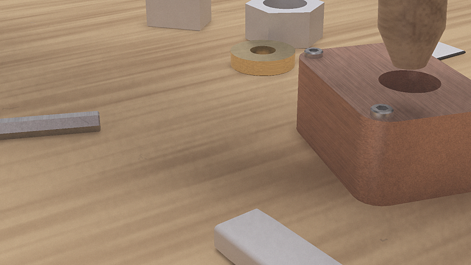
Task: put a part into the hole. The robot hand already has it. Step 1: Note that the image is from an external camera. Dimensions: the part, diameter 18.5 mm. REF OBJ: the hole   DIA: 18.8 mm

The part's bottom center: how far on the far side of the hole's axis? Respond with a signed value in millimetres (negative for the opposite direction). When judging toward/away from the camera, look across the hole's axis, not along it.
-11.4

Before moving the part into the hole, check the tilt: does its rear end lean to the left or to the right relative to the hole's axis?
Left

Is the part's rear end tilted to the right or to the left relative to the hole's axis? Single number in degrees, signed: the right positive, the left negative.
-3

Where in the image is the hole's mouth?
(409, 81)

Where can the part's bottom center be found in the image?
(409, 63)

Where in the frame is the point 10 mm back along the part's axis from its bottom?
(411, 30)

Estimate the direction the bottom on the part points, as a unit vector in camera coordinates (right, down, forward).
[0.06, 0.90, 0.42]

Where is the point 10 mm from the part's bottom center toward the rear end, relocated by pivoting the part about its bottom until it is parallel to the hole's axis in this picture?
(413, 30)

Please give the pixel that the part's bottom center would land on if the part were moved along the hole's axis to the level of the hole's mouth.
(406, 95)

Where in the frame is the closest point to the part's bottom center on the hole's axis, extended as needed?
(412, 51)
